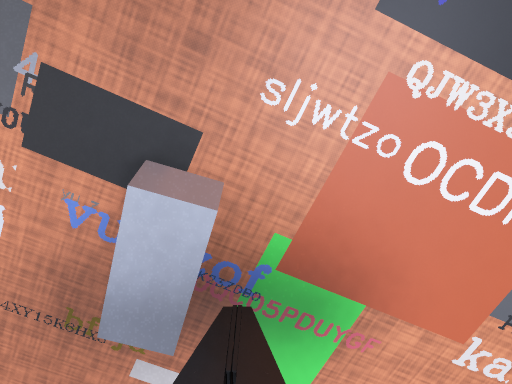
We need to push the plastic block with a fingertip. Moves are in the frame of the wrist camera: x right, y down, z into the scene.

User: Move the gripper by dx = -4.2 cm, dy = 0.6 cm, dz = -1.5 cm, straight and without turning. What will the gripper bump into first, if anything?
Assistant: The plastic block

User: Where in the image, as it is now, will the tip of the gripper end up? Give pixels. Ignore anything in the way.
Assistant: [105, 347]
